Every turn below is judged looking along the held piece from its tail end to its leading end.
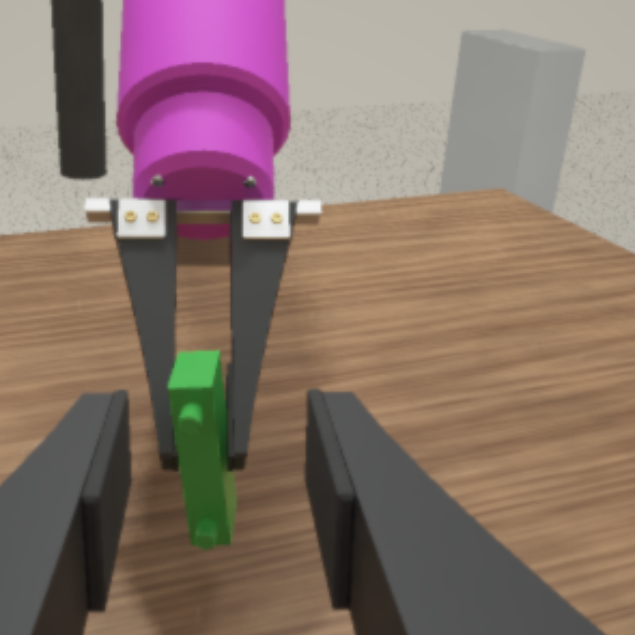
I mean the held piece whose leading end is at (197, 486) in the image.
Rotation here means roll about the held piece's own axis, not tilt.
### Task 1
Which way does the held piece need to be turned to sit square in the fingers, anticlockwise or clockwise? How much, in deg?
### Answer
anticlockwise, 7°
